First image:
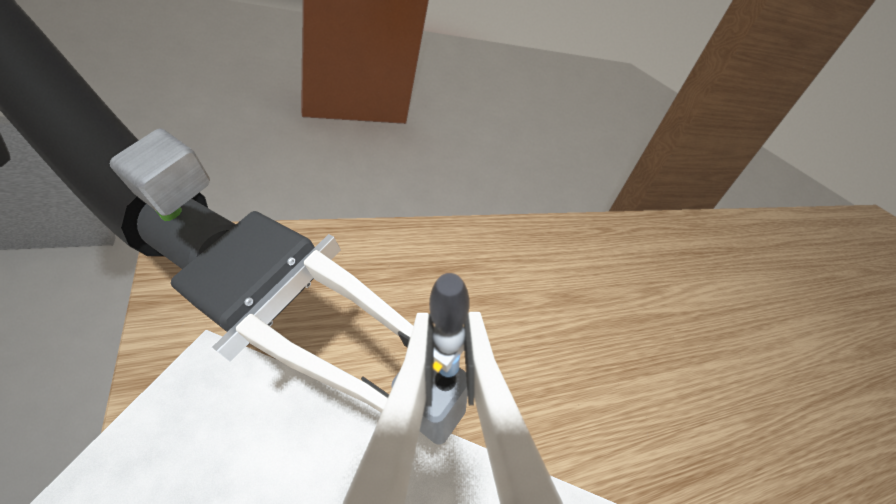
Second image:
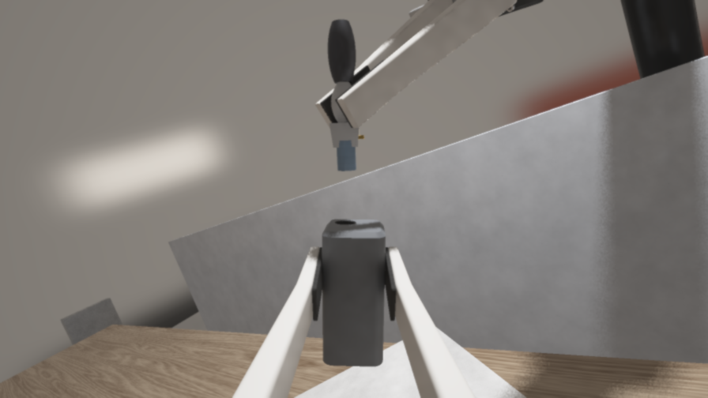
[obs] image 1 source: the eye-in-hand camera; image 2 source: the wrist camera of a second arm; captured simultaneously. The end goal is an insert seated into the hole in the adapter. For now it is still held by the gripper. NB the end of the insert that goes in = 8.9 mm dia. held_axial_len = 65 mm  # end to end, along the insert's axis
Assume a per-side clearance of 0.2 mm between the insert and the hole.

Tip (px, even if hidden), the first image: x=448, y=366
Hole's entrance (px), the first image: x=445, y=380
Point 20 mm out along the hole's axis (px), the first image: x=444, y=366
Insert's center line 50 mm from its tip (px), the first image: x=449, y=308
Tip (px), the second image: x=346, y=170
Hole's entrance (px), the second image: x=345, y=222
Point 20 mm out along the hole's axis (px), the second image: x=345, y=180
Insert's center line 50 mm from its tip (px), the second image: x=342, y=58
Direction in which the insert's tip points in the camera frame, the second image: [0.04, 0.99, 0.16]
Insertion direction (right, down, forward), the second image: [-0.01, 0.99, 0.15]
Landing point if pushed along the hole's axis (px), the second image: x=346, y=221
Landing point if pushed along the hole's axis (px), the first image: x=448, y=383
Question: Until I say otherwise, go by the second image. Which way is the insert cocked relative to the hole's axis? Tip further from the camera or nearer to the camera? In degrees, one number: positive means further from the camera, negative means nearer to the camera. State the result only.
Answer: 1
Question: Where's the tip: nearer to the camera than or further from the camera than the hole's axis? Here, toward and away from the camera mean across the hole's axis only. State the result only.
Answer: Further
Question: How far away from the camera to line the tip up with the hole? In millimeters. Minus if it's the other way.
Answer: -2.2
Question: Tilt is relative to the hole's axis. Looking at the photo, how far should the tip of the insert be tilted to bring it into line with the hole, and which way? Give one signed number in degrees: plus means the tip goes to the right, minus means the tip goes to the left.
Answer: -3°
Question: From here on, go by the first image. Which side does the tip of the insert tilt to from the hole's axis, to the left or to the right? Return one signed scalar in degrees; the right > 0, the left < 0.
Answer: -1
